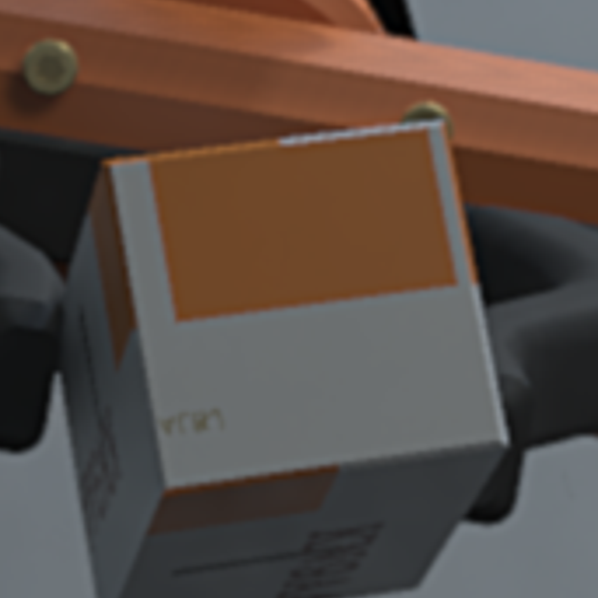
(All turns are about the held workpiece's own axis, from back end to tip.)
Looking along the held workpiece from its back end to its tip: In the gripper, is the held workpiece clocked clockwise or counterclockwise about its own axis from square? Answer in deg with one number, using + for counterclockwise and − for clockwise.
-18
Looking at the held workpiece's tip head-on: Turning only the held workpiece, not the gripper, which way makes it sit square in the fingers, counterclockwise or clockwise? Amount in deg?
Clockwise, 18 degrees
